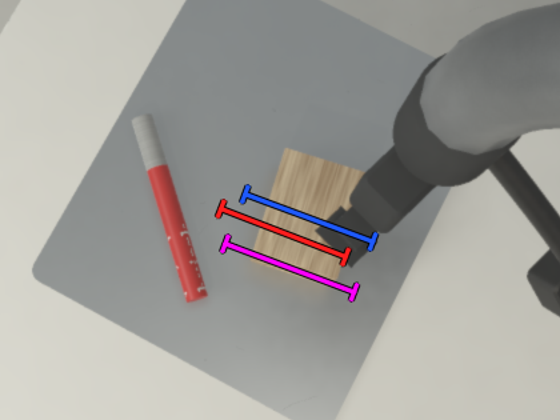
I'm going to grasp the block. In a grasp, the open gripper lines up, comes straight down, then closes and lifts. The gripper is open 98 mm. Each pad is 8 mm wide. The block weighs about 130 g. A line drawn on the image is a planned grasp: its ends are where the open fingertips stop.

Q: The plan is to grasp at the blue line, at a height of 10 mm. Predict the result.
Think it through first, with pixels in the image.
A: Open fingertips: (245, 194) and (372, 241)
Way in: clear.
The fingers overlap it by 37 mm from their tips.
Width at the pads: 60 mm
Once gripped, the pads press on it head-on.
Weight: about 130 g
Center of mass: (308, 218), 3 mm horizontally from the middle of where it's gripped
The pads can hold that.
Answer: It's held firmly, and lifts cleanly.
